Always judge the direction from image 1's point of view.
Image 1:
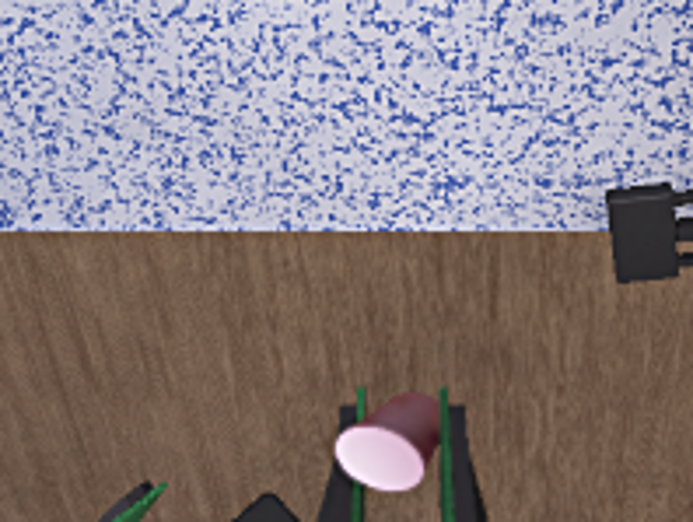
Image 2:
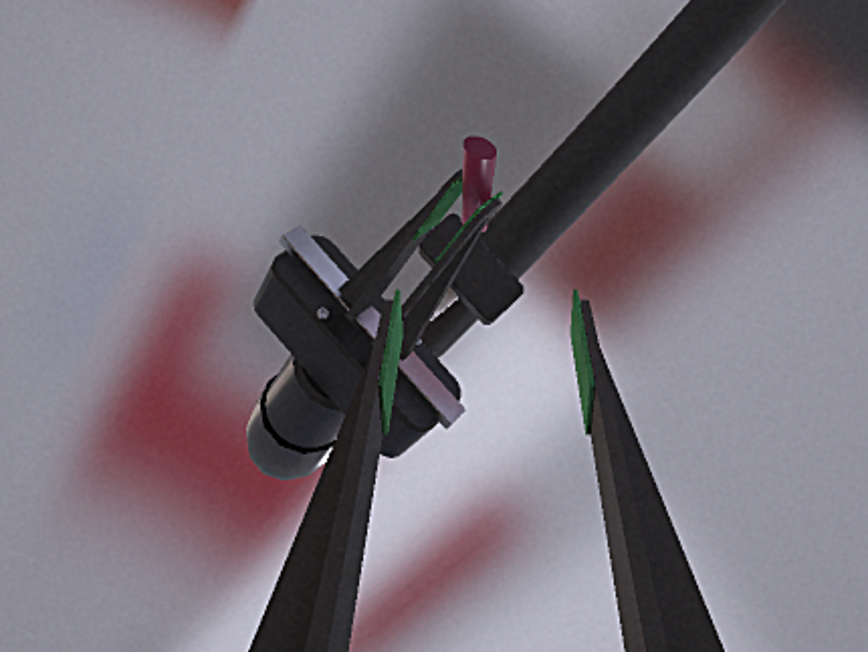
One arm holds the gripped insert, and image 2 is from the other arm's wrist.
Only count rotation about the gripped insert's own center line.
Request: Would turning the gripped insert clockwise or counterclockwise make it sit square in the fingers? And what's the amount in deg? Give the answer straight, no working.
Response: counterclockwise, 22.0°
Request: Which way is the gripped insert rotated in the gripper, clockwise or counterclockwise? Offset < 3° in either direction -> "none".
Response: clockwise
